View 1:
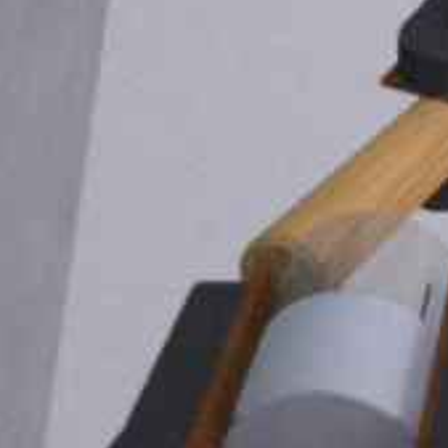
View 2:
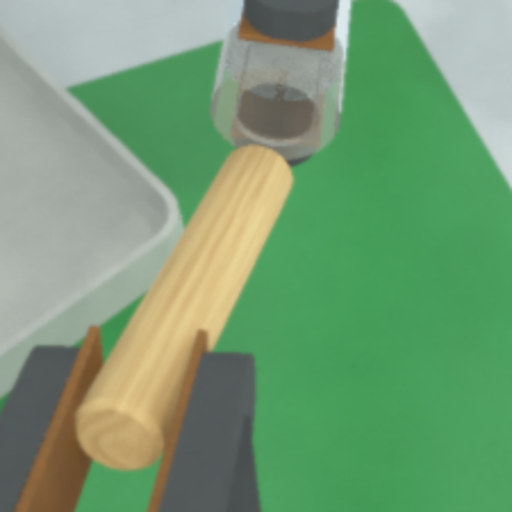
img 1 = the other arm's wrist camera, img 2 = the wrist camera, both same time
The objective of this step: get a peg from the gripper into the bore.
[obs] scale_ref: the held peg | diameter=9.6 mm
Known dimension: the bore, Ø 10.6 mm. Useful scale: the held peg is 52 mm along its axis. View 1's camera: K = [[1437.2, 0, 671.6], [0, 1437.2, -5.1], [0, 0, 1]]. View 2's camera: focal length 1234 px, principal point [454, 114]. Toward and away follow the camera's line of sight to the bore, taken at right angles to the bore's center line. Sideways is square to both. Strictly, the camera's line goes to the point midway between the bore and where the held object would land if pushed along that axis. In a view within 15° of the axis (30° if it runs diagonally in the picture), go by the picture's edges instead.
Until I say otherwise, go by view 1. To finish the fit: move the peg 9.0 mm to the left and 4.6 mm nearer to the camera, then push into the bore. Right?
Not yet. That move goes the wrong way. Swing the peg's back end 17.0 degrees to the left and 5.8 degrees nearer to the camera, pivoting on its leading end. Shift the peg 9.0 mm to the right and 4.6 mm nearer to the camera. Then slide it straight in.
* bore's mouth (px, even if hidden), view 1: [377, 281]
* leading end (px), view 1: [279, 281]
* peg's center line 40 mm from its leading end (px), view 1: [438, 132]
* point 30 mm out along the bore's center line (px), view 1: [424, 113]
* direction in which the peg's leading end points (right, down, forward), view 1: [-0.24, 0.28, -0.93]
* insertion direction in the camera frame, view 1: [0.00, 0.47, -0.88]
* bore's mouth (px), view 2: [275, 115]
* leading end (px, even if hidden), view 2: [259, 172]
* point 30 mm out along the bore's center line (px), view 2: [249, 297]
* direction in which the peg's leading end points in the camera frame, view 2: [0.14, -0.47, 0.87]
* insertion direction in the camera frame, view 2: [0.00, -0.70, 0.71]
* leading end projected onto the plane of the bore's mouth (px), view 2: [260, 165]
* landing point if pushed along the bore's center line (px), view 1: [275, 290]
